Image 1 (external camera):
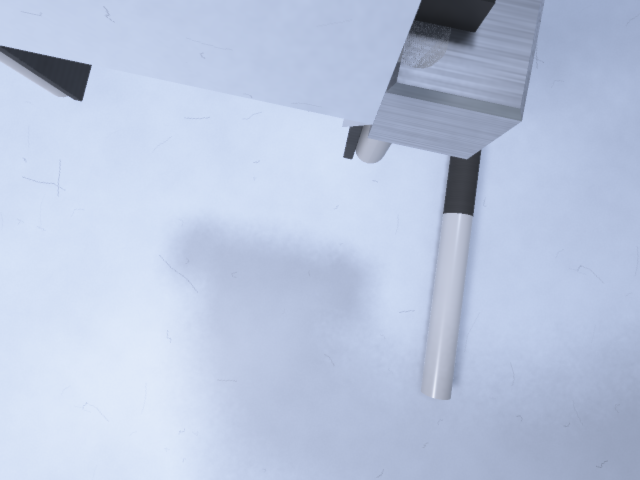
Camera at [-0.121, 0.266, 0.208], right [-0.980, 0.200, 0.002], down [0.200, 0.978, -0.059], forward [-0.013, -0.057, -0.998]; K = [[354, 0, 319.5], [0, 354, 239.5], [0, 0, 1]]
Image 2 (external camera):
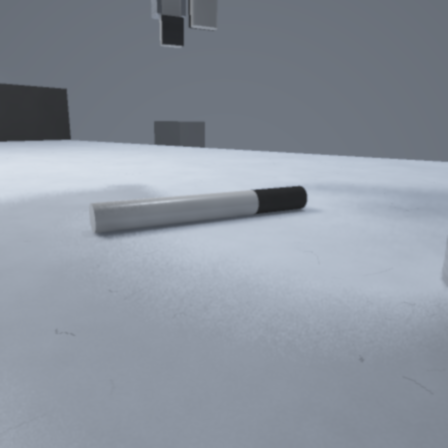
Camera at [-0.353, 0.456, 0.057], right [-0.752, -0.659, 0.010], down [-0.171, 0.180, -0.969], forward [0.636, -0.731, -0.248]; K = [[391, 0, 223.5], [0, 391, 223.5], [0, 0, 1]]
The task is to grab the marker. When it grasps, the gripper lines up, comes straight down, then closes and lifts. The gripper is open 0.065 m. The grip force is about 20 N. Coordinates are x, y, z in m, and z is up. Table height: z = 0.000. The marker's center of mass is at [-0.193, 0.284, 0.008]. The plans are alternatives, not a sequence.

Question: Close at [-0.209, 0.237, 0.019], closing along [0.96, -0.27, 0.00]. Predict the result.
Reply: The fingers miss it, and close on air.

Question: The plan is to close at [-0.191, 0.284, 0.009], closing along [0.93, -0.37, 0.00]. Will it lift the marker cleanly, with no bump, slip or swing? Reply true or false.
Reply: true

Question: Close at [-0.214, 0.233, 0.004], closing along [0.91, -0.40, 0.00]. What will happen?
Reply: It's held firmly, and lifts cleanly.

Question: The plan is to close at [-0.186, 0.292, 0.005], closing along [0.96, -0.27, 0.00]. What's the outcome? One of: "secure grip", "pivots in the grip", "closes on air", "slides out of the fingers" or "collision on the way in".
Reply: secure grip

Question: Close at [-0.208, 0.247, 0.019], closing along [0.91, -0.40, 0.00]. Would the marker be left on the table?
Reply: Yes.

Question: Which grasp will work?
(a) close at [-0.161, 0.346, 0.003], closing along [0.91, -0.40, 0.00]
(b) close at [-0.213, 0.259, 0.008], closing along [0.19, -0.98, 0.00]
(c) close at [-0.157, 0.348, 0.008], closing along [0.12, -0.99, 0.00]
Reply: (a)

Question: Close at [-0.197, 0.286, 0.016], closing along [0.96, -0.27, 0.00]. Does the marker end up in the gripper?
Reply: No

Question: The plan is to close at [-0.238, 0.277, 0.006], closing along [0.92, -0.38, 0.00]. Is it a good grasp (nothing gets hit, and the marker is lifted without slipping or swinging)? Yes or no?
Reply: No
